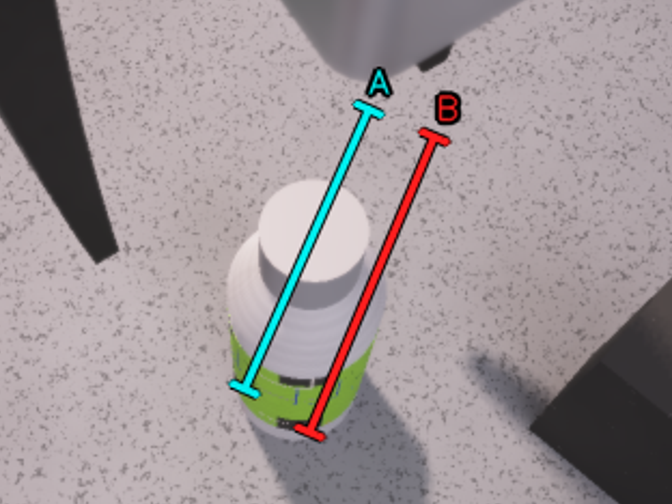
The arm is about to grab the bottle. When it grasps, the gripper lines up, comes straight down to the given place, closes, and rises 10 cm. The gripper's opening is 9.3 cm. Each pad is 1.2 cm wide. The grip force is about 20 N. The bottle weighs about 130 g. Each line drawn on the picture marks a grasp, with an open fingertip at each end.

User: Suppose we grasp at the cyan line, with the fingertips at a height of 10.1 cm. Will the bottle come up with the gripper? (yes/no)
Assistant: yes
